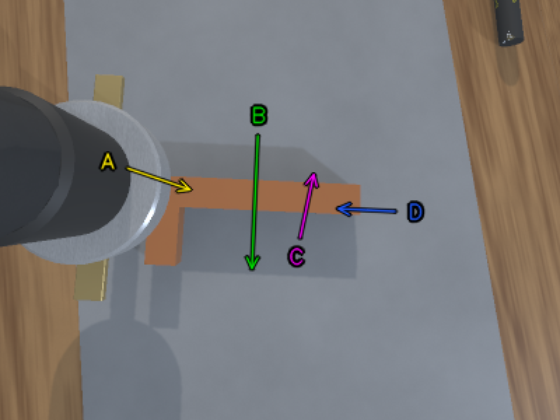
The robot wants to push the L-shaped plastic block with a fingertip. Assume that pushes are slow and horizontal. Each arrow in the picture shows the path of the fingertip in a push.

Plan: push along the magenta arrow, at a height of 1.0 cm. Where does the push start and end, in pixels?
From (300, 237) to (313, 174)

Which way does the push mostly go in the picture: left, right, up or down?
up

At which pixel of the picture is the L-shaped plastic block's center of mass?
(236, 203)

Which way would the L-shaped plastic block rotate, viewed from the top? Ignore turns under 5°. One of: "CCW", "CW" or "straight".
CCW
